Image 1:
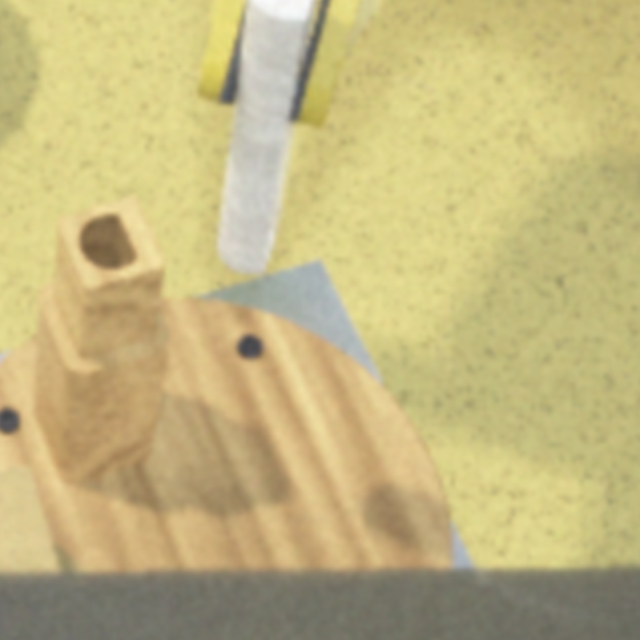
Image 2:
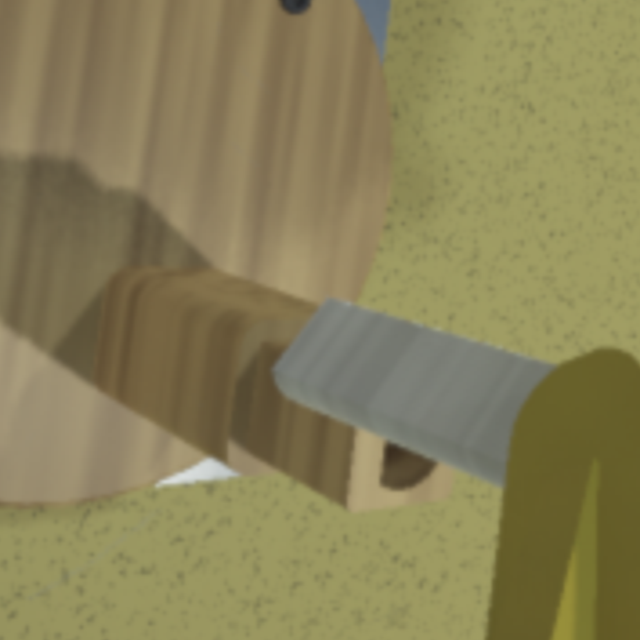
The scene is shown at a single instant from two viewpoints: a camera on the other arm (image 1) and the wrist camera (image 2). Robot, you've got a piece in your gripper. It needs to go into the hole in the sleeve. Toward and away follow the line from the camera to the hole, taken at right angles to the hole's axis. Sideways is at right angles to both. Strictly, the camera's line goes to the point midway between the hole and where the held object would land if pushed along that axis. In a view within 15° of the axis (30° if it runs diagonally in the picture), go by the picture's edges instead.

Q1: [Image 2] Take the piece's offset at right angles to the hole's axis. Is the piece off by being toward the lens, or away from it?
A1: Toward the lens, 17 mm.
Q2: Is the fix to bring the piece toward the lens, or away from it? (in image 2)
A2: Away from the lens, 17 mm.
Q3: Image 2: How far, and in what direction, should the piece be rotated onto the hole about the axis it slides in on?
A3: 37 degrees counterclockwise
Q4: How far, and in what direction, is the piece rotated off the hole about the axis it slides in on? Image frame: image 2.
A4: 37 degrees clockwise
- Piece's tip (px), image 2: (319, 350)
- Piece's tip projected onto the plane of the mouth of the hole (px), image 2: (277, 333)
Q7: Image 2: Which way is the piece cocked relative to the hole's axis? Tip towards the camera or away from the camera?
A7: Towards
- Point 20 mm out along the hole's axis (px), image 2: (550, 507)
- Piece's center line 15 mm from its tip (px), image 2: (434, 391)
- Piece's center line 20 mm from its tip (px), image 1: (265, 156)
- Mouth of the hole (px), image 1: (111, 241)
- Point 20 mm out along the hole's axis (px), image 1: (120, 152)
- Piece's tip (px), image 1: (251, 245)
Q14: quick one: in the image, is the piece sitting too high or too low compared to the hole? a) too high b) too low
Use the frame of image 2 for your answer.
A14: a
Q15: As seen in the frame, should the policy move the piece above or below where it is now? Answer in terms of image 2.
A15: Below
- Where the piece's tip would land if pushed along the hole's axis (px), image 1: (245, 273)
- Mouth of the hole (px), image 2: (407, 442)
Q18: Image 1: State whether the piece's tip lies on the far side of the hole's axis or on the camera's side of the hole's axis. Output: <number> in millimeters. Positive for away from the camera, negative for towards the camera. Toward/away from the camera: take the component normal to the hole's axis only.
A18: -2
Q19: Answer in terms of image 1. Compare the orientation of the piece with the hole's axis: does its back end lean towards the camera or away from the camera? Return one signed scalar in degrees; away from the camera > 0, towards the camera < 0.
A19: -1
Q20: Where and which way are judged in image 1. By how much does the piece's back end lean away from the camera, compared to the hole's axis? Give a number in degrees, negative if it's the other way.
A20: -1
